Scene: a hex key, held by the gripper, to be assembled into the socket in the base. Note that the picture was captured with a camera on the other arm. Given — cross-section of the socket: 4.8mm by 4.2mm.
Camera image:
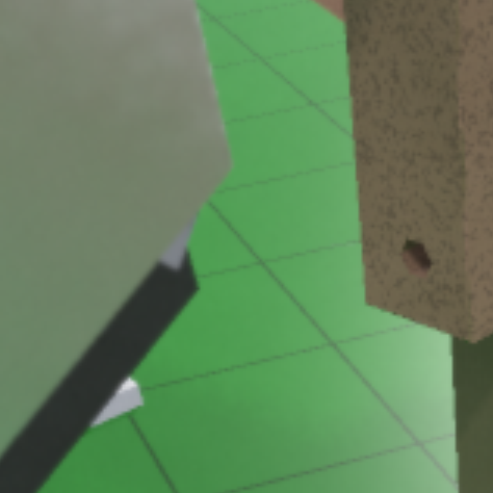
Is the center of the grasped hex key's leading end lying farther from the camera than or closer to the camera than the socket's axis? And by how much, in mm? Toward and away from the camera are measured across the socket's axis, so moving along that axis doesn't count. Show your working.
Tip at (130, 393), socket at (416, 258)
Gap along the axis ≈ 40.8 mm
Pushed straight in, it lands at (417, 251)
Its miss has a component of 4.1 px closer to the camera
Scale that way ≈ 5.88 px/mm
Offset = 4.1 / 5.88 = 0.7 mm
Answer: Closer, 0.7 mm
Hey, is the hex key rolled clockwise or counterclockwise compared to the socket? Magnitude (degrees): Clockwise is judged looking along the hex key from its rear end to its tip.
Can't tell exactly from this view: probably between 40 deg clockwise and 9 deg clockwise. I'd look again from closer, or from another side.
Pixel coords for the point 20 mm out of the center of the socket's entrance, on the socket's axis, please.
(284, 324)
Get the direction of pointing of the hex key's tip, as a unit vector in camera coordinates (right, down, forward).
[0.68, -0.35, 0.64]
